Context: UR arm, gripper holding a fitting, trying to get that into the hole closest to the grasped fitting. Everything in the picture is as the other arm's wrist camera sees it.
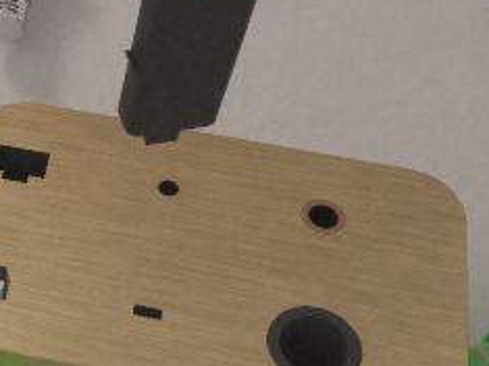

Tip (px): (159, 138)
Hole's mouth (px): (147, 312)
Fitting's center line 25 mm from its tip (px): (192, 22)
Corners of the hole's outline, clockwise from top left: (134, 304), (162, 310), (161, 319), (132, 314)
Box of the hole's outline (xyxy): [132, 304, 162, 319]
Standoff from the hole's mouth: 54 mm
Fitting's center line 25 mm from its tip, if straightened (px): (190, 17)
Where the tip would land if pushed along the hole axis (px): (113, 321)
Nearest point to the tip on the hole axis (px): (202, 127)

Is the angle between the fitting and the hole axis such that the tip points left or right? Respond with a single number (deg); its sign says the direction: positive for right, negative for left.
-1

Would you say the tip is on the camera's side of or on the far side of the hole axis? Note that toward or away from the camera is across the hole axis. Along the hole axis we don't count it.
Camera's side

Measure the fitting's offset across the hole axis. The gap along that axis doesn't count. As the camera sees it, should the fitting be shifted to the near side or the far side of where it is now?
the far side

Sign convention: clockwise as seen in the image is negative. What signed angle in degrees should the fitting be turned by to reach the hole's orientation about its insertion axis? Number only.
-25

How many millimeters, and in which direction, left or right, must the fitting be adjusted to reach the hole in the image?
6 mm, right

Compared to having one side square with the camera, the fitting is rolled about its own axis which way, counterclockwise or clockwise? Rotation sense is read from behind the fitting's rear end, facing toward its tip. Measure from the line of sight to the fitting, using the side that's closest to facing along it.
Counterclockwise

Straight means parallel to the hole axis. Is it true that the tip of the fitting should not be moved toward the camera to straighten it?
No

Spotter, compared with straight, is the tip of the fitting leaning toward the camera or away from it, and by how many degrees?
Away from the camera, 2°
